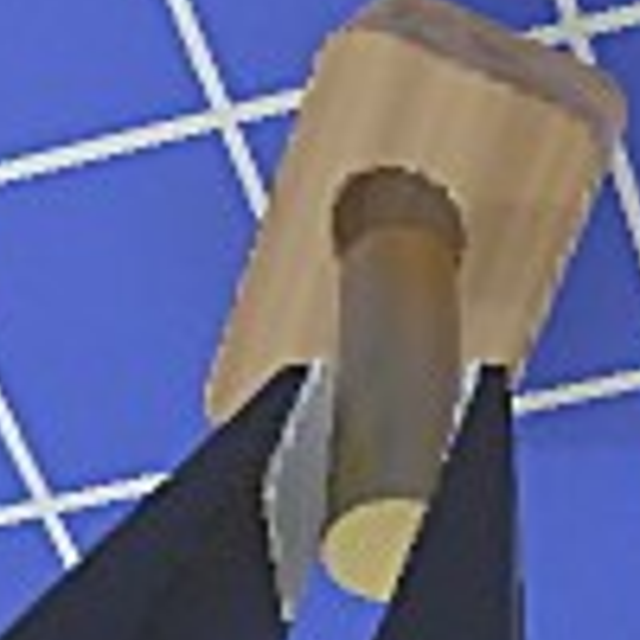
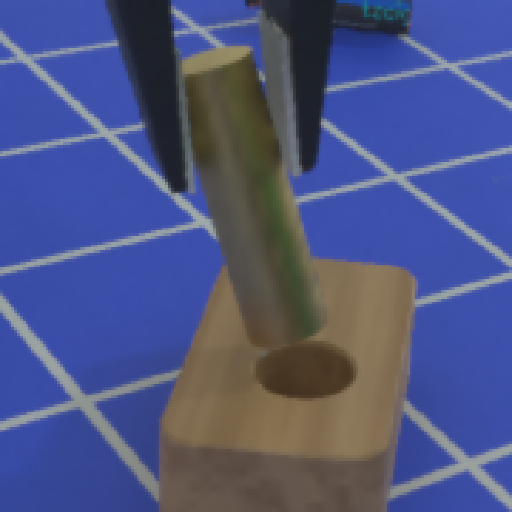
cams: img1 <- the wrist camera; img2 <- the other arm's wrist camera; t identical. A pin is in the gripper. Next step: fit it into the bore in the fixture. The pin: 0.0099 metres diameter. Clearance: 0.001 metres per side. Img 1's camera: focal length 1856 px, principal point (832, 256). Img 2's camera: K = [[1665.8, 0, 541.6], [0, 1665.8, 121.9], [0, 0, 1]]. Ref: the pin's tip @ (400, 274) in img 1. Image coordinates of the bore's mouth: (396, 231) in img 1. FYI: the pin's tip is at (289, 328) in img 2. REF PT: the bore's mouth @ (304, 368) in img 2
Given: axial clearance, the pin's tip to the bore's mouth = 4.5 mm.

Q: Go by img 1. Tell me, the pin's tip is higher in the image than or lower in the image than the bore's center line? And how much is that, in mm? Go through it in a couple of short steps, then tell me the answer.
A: Tip at (400, 274), bore at (396, 231)
Gap along the axis ≈ 4.5 mm
Pushed straight in, it lands at (415, 255)
Its miss has a component of 23.2 px toward the bottom of the picture
Scale that way ≈ 10.58 px/mm
Offset = 23.2 / 10.58 = 2.2 mm
Answer: Lower, 2.2 mm
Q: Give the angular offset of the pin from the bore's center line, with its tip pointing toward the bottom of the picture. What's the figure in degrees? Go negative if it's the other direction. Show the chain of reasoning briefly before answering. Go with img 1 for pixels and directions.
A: Tip at (400, 274)
30 mm back along its center line: (395, 513)
If it were straight, that would be at (276, 437)
The difference has a component of 83.5 px toward the bottom of the picture
At about 12.3 px/mm, that's 83.5 / 12.3 = 6.8 mm
Its back end leans asin(6.8 / 30) = 13° that way, so its tip points toward the top of the picture
Answer: -13
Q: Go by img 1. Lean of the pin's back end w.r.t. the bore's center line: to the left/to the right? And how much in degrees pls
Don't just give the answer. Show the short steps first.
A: Tip at (400, 274)
30 mm back along its center line: (395, 513)
If it were straight, that would be at (276, 437)
The difference has a component of 101.9 px to the right
At about 13.56 px/mm, that's 101.9 / 13.56 = 7.5 mm
Its back end leans asin(7.5 / 30) = 14° that way, so its tip points to the left
Answer: Right, 14 degrees
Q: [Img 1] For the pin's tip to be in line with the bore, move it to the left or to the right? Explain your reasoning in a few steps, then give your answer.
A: Tip at (400, 274), bore at (396, 231)
Gap along the axis ≈ 4.5 mm
Pushed straight in, it lands at (415, 255)
Its miss has a component of 16.7 px to the right
Scale that way ≈ 11.13 px/mm
Offset = 16.7 / 11.13 = 1.5 mm
Answer: Left
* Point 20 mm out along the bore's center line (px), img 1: (320, 325)
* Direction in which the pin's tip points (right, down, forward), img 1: [-0.17, -0.57, 0.80]
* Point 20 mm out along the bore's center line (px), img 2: (312, 221)
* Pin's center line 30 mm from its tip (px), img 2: (218, 93)
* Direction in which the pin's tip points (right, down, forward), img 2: [0.22, 0.93, 0.30]
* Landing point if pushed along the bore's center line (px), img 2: (287, 360)
